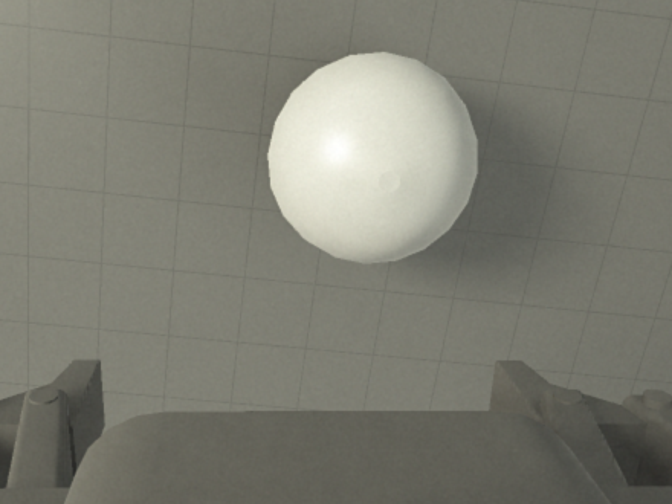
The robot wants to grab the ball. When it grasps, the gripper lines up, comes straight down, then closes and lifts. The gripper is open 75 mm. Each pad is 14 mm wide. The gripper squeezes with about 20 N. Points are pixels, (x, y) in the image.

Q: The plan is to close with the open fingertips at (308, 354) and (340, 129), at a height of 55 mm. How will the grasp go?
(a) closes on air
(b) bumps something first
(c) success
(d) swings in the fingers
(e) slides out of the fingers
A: b
